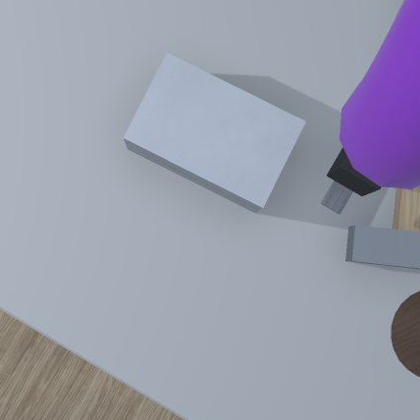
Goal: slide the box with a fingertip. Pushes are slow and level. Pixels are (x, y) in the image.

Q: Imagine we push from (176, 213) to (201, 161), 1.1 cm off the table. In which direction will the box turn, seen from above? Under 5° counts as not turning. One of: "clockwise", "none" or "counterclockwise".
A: none

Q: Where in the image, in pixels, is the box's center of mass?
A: (212, 136)
